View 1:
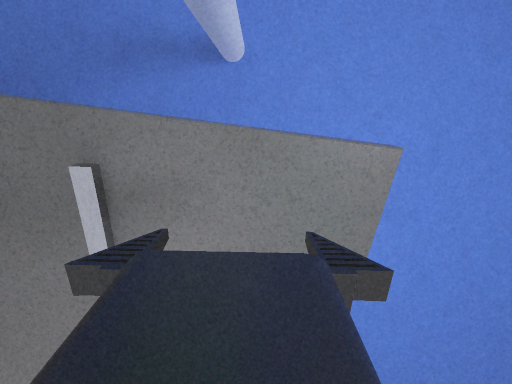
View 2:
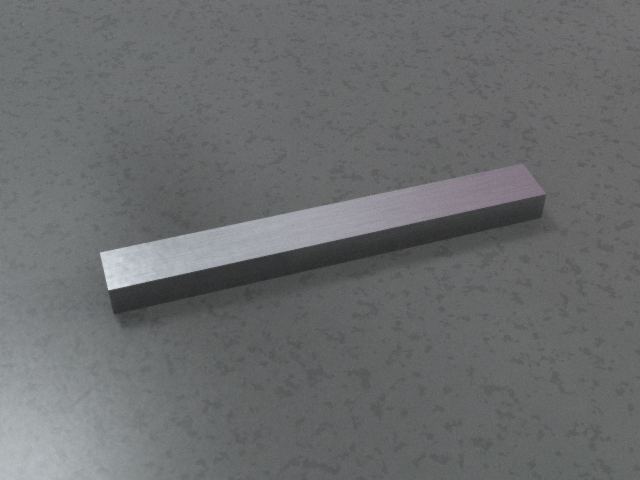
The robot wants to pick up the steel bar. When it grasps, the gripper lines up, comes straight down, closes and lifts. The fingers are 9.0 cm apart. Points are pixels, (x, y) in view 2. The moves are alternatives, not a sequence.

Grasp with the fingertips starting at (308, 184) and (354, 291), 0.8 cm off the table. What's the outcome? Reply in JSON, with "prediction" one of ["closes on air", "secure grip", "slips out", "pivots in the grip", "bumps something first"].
{"prediction": "secure grip"}

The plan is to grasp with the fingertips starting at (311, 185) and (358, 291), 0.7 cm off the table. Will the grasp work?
Yes.

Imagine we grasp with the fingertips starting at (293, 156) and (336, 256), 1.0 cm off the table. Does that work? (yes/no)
yes

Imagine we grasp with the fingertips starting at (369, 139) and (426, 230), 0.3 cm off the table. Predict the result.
A finger hits the steel bar on the way in.

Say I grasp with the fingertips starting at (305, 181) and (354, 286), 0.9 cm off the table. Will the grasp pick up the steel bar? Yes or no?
Yes

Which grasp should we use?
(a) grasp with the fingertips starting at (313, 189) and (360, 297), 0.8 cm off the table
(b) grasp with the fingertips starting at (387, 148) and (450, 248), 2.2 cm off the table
(a)
